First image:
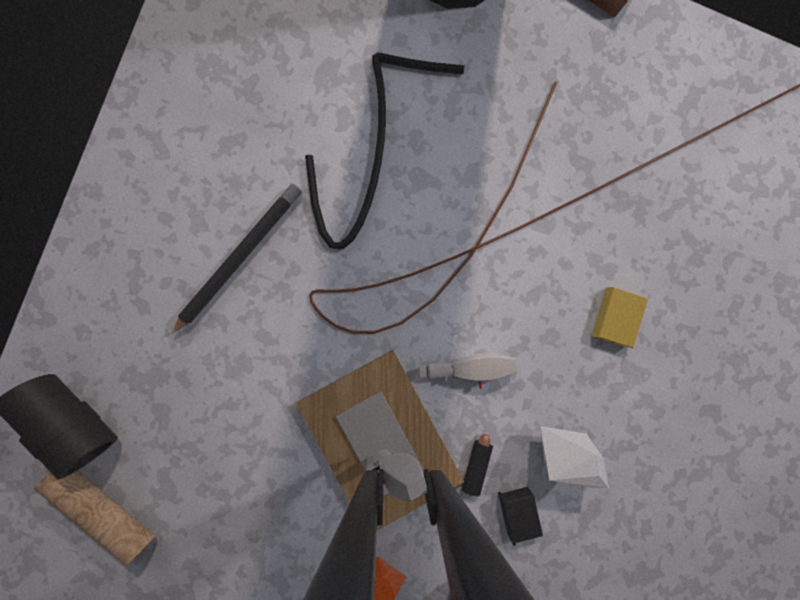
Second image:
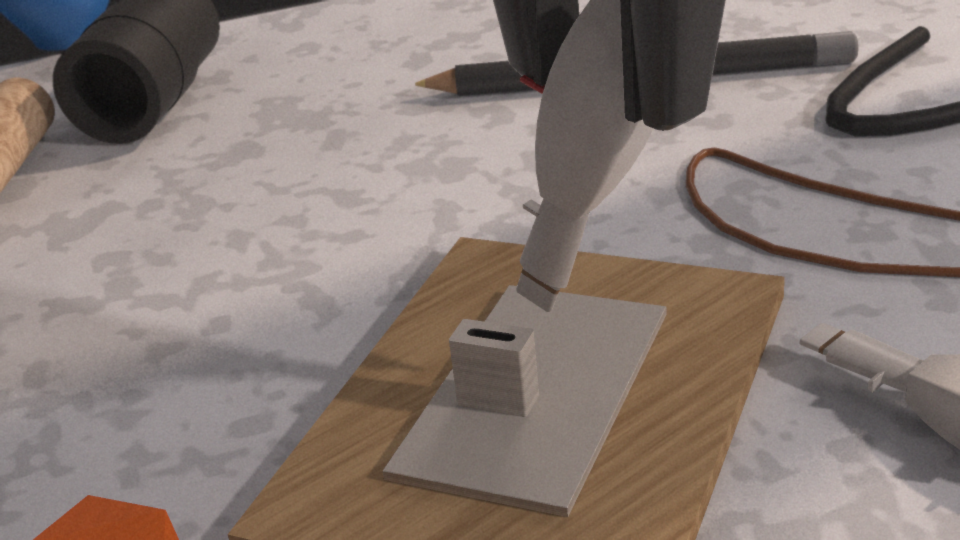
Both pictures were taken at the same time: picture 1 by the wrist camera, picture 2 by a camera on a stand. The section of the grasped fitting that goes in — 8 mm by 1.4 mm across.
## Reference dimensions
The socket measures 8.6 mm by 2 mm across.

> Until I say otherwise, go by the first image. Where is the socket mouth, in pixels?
[378, 468]
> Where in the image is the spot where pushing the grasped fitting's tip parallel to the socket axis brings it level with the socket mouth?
[377, 450]
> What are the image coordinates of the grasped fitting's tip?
[377, 451]
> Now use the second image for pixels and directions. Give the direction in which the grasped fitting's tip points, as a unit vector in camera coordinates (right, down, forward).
[-0.23, 0.76, 0.60]
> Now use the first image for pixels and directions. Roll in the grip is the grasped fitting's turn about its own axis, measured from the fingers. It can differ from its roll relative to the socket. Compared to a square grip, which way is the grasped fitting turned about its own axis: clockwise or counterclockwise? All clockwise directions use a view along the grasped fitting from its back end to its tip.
counterclockwise
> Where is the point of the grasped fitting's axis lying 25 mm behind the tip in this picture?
[389, 463]
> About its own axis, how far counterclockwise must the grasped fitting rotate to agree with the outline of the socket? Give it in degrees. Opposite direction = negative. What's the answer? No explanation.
14
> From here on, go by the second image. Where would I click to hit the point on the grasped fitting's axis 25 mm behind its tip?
[571, 189]
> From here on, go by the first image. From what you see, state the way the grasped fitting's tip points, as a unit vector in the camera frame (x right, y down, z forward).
[-0.33, 0.18, 0.93]
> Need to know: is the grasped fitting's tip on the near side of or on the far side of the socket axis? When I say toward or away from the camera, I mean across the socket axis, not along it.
near side
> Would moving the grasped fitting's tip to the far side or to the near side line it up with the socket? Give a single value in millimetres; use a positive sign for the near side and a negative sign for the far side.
-10.7
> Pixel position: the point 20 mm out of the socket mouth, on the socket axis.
[377, 486]
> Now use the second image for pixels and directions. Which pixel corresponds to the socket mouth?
[491, 334]
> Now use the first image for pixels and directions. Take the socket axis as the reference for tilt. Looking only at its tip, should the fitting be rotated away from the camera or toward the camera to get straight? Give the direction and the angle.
Toward the camera, 12°
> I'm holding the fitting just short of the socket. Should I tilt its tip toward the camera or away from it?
Toward the camera.
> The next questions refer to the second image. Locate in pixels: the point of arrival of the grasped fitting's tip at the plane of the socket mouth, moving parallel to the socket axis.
[534, 308]
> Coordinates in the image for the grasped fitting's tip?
[533, 300]
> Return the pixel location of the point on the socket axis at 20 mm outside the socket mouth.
[480, 237]
